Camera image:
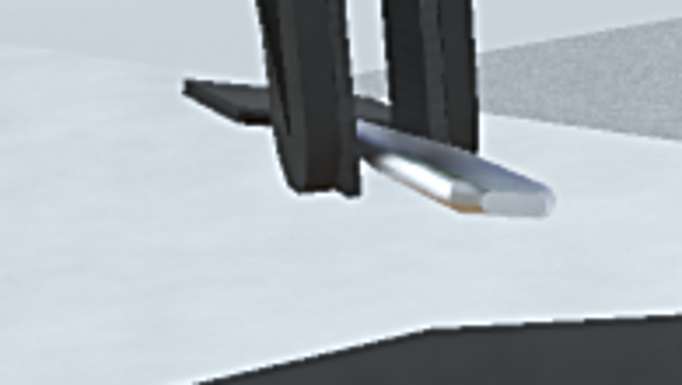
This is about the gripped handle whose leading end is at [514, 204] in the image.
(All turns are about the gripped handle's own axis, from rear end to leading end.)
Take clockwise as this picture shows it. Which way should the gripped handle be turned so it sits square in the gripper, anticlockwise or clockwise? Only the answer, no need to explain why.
anticlockwise

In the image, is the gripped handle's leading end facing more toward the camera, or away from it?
toward

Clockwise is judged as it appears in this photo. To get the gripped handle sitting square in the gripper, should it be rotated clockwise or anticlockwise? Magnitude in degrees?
11° anticlockwise

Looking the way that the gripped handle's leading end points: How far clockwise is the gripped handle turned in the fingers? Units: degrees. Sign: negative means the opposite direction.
-11

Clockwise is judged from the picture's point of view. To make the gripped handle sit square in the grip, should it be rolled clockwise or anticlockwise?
anticlockwise
